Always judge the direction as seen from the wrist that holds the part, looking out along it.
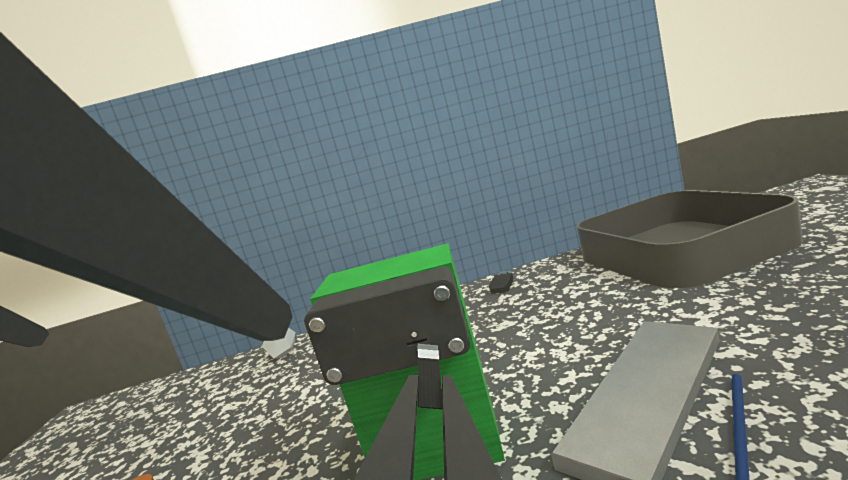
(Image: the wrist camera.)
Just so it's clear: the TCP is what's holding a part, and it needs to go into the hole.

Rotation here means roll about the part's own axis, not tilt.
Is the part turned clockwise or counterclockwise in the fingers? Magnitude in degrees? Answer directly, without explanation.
6° clockwise
